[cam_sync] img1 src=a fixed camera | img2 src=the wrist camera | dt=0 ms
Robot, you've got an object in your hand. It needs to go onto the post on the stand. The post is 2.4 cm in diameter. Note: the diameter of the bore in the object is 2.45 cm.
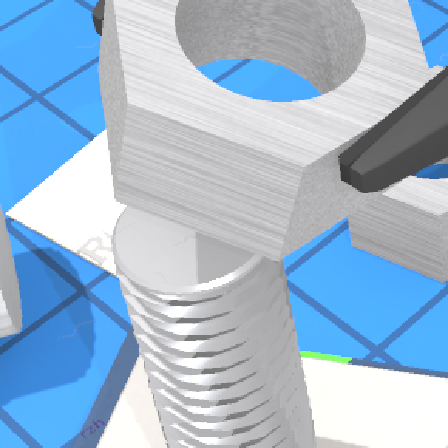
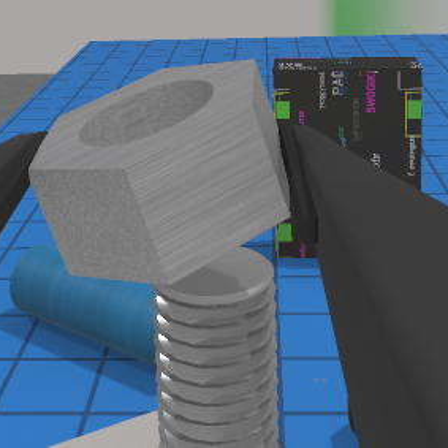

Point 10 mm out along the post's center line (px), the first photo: (181, 177)
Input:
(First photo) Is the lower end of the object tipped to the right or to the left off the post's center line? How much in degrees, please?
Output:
13.7° left
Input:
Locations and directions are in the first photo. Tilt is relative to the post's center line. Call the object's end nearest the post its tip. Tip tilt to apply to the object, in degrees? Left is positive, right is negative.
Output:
-13.7°
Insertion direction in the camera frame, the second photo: [0.03, 0.99, 0.16]
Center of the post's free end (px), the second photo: (213, 268)
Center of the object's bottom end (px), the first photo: (249, 126)
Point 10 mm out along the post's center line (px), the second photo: (211, 218)
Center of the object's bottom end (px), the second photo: (184, 214)
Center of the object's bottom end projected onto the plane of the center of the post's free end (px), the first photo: (263, 201)
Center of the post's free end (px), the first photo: (192, 226)
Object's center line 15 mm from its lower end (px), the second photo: (156, 139)
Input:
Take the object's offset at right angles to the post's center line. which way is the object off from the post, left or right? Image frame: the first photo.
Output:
right
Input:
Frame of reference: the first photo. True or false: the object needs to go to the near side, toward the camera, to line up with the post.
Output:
True
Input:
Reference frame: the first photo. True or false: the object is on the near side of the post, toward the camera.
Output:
False
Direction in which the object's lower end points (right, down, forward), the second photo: [0.31, 0.92, 0.24]
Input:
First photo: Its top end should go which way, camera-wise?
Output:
Away from the camera.
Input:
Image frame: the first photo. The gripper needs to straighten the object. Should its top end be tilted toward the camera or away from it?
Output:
away
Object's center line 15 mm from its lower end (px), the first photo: (265, 55)
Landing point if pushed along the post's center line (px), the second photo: (188, 293)
